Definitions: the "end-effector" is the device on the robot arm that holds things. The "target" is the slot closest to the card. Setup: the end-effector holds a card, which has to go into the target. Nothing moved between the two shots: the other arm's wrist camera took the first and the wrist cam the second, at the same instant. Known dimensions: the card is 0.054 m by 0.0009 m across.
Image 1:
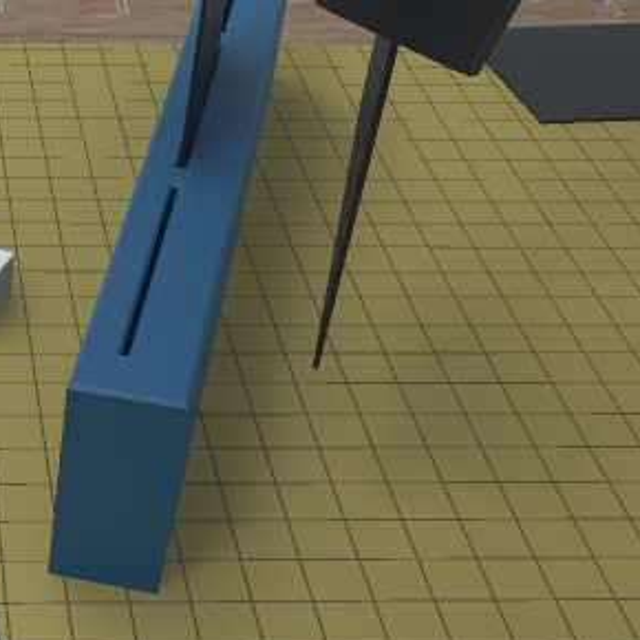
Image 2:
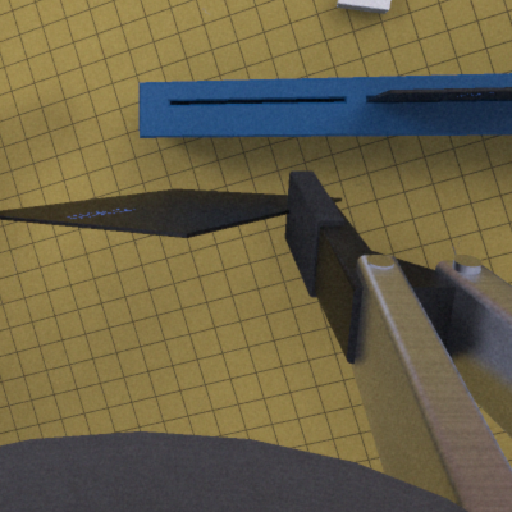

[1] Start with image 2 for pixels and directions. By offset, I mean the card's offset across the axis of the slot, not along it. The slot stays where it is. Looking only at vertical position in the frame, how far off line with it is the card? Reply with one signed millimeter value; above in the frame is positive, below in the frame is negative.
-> -28 mm

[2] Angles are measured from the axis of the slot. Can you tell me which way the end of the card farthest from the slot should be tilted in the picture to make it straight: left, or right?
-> Right

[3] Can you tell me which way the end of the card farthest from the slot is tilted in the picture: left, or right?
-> Left
